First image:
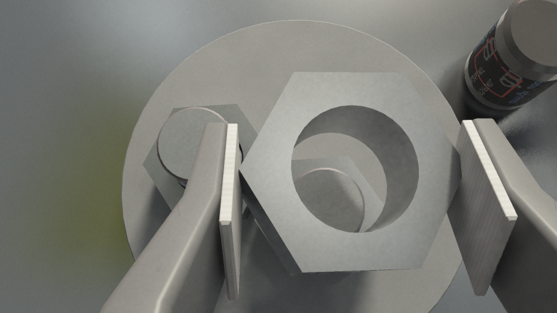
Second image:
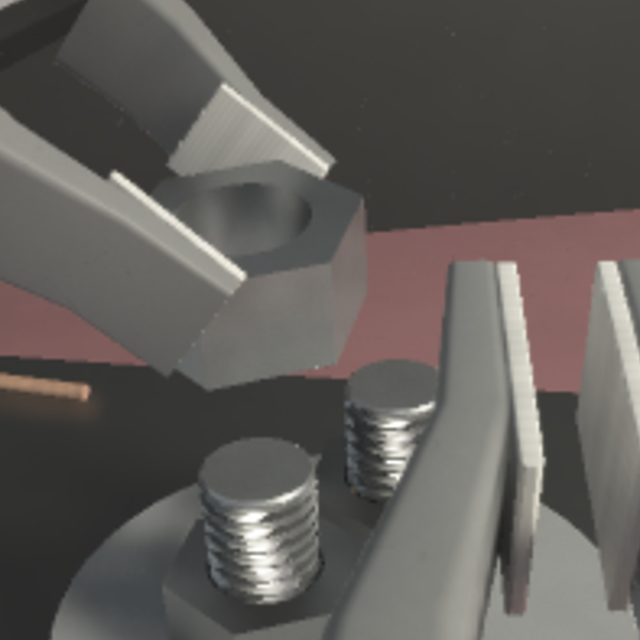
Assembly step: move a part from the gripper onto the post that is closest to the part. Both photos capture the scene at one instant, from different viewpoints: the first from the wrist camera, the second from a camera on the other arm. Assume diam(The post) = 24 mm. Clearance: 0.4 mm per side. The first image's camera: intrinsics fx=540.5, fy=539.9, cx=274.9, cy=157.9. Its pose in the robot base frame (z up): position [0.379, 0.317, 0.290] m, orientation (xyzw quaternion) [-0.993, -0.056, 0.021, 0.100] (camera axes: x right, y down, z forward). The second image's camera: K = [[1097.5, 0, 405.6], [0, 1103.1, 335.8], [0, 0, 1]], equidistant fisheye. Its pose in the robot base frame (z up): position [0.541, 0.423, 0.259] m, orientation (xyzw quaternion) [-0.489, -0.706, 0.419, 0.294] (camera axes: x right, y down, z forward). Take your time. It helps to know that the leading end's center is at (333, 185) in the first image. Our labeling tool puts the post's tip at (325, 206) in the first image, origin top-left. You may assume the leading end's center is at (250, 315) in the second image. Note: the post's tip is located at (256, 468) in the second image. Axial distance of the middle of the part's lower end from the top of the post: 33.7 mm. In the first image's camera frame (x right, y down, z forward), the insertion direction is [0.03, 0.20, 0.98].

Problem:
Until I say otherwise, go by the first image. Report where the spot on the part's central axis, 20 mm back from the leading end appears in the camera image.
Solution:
(355, 167)
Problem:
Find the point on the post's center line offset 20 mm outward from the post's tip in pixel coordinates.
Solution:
(330, 197)
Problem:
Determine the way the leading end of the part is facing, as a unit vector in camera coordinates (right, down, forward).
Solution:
[-0.10, 0.22, 0.97]
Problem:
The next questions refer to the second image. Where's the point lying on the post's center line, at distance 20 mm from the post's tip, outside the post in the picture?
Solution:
(249, 380)
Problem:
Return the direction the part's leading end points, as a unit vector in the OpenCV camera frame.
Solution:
[0.01, 0.81, 0.59]
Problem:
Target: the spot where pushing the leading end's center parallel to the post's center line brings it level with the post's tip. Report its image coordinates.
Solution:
(261, 468)
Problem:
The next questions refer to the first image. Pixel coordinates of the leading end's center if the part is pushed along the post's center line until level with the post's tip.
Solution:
(324, 203)
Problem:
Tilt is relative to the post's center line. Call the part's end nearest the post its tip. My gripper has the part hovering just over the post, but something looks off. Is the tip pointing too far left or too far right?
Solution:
Too far left.
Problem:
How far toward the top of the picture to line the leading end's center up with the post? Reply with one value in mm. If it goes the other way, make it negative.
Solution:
-1.0
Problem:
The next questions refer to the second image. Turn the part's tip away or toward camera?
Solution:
toward
